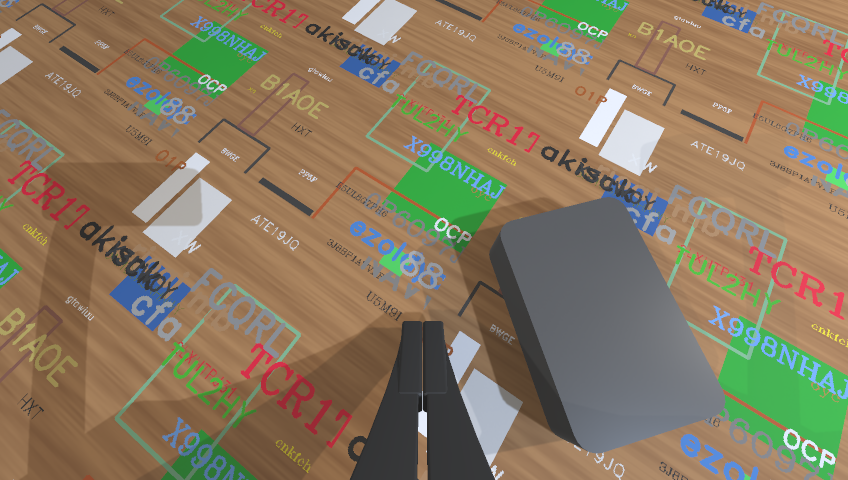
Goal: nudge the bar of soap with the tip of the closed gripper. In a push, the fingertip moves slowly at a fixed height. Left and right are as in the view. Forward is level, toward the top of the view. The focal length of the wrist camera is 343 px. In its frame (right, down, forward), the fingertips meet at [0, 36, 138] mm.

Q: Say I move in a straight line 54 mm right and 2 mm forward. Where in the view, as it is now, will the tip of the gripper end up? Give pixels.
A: [556, 322]

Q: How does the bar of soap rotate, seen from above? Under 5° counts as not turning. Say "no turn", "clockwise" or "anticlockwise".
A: no turn

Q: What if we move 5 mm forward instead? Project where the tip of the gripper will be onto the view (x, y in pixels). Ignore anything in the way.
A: [422, 316]

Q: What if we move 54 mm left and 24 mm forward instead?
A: [296, 271]
